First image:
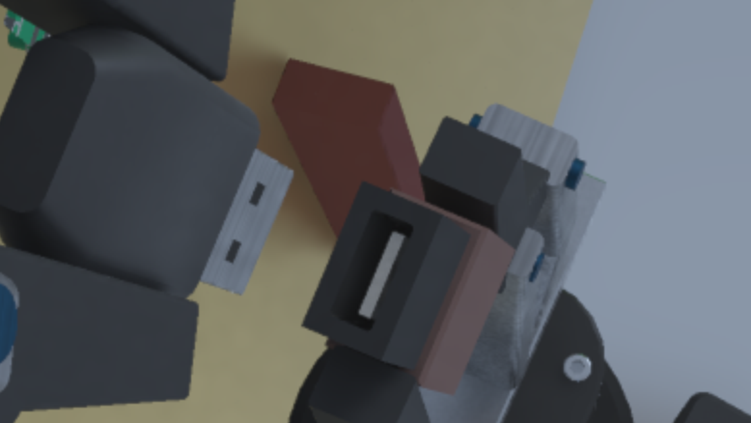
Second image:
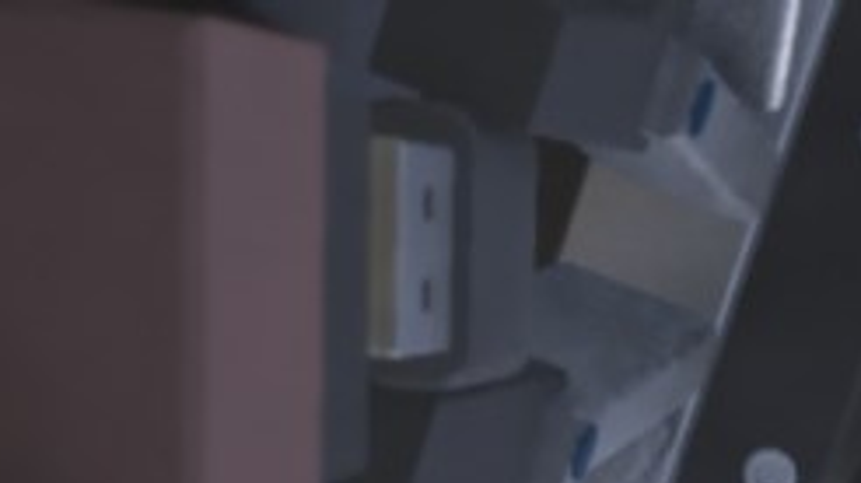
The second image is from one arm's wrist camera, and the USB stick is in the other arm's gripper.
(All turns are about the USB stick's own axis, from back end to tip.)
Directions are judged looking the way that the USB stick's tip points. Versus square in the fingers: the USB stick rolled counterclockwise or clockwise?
Clockwise
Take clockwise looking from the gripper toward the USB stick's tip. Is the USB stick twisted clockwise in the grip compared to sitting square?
Yes
